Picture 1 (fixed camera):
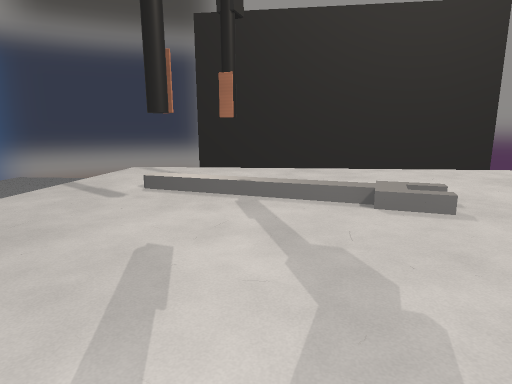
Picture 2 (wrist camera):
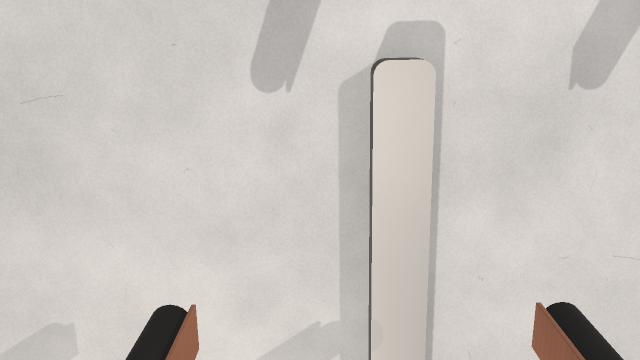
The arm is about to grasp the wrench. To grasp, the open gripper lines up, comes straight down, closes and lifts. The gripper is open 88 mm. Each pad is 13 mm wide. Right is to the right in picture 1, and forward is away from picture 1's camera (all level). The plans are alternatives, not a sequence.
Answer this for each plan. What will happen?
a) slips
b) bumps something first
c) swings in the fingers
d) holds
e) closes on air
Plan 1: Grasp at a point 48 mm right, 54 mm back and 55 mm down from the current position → b
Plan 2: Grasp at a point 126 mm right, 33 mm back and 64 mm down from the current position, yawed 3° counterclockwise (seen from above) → b
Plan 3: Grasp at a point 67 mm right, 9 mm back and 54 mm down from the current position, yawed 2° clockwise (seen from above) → d
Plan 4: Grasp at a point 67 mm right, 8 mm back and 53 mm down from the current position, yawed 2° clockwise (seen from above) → d
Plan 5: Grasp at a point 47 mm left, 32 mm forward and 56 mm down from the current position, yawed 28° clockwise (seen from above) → c
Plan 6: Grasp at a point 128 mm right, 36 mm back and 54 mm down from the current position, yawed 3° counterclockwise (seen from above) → c
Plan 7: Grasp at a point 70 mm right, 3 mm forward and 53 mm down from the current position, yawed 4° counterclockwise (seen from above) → d
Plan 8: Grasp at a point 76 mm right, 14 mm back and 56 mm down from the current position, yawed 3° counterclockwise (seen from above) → d
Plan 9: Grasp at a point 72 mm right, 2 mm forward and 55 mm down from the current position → d
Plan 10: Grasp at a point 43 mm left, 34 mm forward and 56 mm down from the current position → c
